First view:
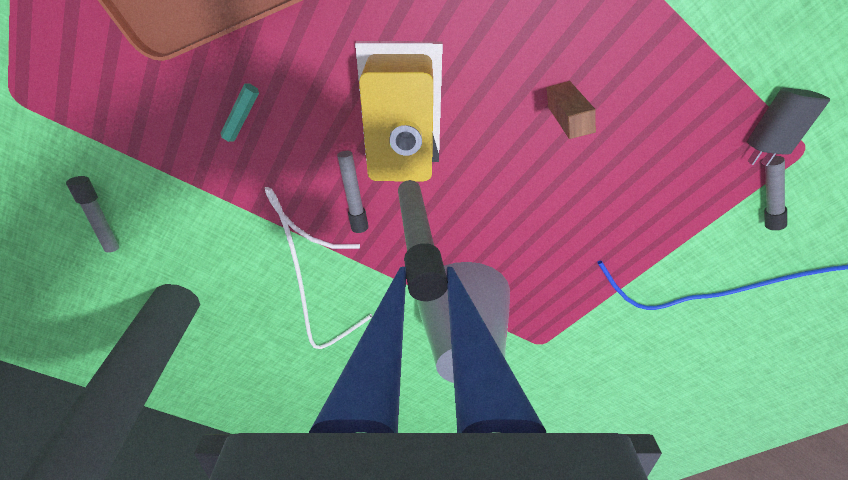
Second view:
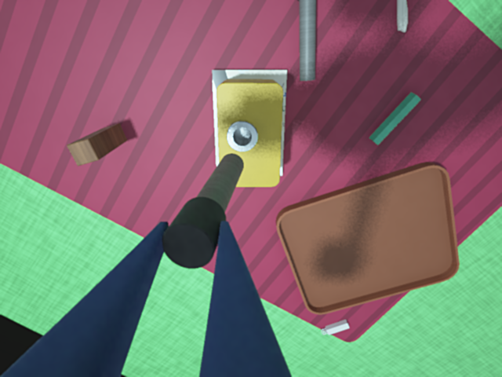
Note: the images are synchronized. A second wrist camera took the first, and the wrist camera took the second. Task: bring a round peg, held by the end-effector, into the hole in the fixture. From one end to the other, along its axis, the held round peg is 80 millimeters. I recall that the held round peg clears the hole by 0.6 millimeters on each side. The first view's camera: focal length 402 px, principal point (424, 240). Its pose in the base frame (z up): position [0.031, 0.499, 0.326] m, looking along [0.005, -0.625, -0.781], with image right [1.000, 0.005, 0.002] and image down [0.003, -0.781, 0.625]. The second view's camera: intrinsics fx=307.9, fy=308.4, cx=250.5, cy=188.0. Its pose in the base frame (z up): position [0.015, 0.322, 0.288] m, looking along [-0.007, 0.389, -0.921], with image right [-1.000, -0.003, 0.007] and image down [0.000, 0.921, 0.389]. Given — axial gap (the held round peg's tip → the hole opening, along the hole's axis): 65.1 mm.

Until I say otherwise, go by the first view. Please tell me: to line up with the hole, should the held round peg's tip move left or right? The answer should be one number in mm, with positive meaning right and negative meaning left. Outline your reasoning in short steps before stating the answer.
Tip at (409, 190), hole at (405, 141)
Gap along the axis ≈ 65.1 mm
Pushed straight in, it lands at (411, 141)
Its miss has a component of 6.0 px right
Scale that way ≈ 1.43 px/mm
Offset = 6.0 / 1.43 = 4.2 mm
So: -4.2
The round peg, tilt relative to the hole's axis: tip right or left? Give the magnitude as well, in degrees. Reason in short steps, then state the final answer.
Tip at (409, 190)
50 mm back along its center line: (419, 243)
If it were straight, that would be at (406, 245)
The difference has a component of 13.2 px right
At about 2.09 px/mm, that's 13.2 / 2.09 = 6.3 mm
Its tail end leans asin(6.3 / 50) = 7° that way, so its tip points left
So: 7° left
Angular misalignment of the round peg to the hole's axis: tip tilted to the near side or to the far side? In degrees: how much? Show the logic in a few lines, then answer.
Tip at (409, 190)
50 mm back along its center line: (419, 243)
If it were straight, that would be at (406, 245)
The difference has a component of 1.6 px to the near side
At about 1.62 px/mm, that's 1.6 / 1.62 = 1.0 mm
Its tail end leans asin(1.0 / 50) = 1° that way, so its tip points to the far side
So: 1° to the far side
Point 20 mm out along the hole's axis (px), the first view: (404, 154)
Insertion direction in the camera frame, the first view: [0.00, -0.62, 0.78]
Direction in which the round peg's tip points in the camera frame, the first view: [-0.13, -0.61, 0.78]
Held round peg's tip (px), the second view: (232, 164)
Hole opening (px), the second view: (242, 136)
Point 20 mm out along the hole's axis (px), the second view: (241, 143)
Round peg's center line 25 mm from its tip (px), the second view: (223, 181)
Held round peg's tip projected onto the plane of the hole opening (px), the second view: (236, 136)
